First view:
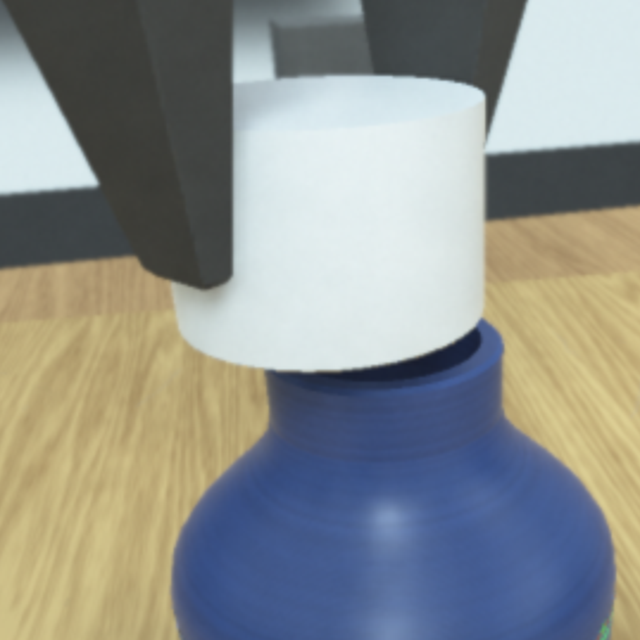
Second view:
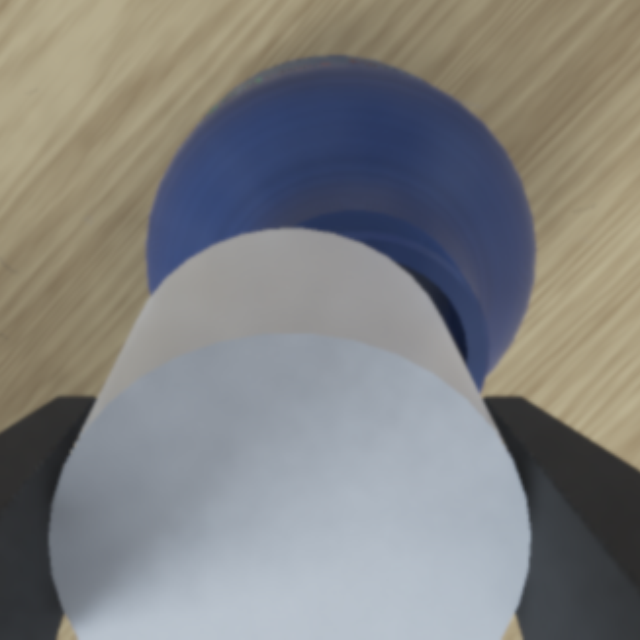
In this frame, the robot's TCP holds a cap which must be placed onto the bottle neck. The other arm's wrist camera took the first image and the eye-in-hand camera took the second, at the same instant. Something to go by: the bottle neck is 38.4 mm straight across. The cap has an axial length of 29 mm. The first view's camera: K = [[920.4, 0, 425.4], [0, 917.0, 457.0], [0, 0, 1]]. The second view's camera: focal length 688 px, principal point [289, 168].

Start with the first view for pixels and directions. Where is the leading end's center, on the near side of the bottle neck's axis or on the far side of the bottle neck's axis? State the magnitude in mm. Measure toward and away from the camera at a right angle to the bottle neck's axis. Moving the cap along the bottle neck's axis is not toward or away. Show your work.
The first view: leading end at [332, 310], bottle neck at [382, 339]
The second view: leading end at [289, 386], bottle neck at [359, 359]
Let g be the gap along the axis, d the offset away from the first view's camera, and s the offset to the right in the first view
s ≈ -7.3 mm
In the first view it looks 4.7 mm out along the axis: 0.92 g + 0.38 d + 0.01 s = 4.7
In the second view it looks -9.9 mm across the axis (right is positive): 0.85 d + 0.53 s = -9.9
Solving: g = 8.1 mm, d = -7.1 mm
Answer: 7.1 mm to the near side

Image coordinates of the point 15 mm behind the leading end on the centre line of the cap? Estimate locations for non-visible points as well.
[324, 208]

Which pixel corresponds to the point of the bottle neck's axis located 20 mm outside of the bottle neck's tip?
[376, 214]

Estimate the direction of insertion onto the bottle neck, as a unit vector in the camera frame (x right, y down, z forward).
[0.03, 0.87, 0.50]

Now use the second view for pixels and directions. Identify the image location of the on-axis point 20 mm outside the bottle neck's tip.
[376, 443]

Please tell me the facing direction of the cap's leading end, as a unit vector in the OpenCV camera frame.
[0.00, -0.22, 0.98]

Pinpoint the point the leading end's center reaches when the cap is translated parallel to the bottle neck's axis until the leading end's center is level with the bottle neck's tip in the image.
[289, 357]

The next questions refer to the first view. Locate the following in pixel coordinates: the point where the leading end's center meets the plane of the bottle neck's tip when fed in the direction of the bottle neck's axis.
[336, 360]
